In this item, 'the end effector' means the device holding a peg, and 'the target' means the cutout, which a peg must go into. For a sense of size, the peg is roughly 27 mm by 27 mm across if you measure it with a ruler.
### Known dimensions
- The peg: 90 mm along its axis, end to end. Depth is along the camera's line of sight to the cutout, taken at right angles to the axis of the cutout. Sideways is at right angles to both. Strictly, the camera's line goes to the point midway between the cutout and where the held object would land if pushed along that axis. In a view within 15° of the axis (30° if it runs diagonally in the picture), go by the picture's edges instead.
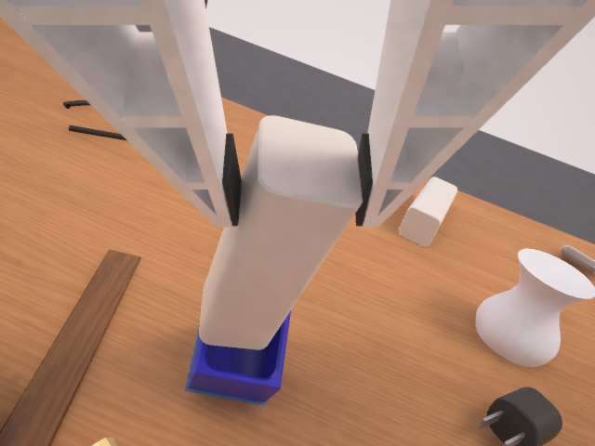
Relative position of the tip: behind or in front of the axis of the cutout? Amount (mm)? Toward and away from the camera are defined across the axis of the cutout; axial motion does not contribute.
Behind, 4 mm

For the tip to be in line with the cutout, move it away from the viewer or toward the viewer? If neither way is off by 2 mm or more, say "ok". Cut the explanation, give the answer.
Toward

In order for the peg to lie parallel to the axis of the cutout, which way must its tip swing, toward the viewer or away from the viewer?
Away

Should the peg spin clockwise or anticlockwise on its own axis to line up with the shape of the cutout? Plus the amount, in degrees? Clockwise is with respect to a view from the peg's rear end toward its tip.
Clockwise, 7°

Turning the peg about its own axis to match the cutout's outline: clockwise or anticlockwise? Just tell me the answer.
Clockwise

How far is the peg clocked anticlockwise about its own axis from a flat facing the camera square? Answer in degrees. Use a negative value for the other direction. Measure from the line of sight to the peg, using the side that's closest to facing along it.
21

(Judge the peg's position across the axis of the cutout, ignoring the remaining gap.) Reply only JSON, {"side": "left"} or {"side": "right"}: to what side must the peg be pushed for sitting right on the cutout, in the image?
{"side": "right"}

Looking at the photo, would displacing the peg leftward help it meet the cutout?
No
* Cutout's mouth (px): (246, 338)
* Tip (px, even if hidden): (235, 315)
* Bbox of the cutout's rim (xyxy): [204, 299, 283, 380]
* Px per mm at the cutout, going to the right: 2.5
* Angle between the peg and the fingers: 20°
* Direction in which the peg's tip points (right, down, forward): [-0.31, 0.58, 0.76]
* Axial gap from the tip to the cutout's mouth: 7 mm
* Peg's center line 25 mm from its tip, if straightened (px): (247, 291)
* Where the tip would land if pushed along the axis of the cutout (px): (232, 320)
